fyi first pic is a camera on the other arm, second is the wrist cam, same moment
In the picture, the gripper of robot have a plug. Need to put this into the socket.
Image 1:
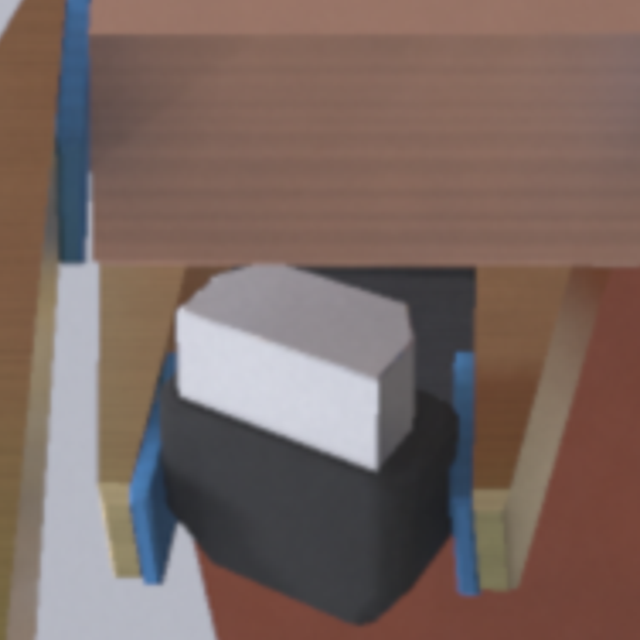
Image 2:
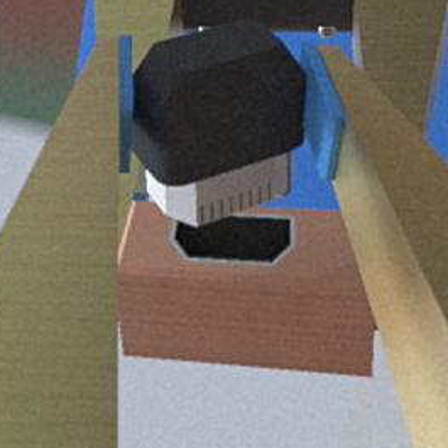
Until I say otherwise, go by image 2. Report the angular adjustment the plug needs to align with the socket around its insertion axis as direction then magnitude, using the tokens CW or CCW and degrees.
CW 34
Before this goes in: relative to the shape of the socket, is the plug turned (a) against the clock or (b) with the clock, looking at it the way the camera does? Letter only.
a
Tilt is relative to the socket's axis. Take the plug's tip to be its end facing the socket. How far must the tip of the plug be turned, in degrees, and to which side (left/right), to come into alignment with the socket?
2 degrees, right
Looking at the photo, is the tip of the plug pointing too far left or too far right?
It's pointing too far left.
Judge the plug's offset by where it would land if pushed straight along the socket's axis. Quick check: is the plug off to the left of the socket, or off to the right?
It's off to the left.
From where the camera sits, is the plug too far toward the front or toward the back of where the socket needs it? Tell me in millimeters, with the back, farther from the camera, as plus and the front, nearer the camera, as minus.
-6.4 mm
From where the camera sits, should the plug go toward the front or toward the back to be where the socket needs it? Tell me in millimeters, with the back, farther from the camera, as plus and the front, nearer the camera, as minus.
+6.4 mm
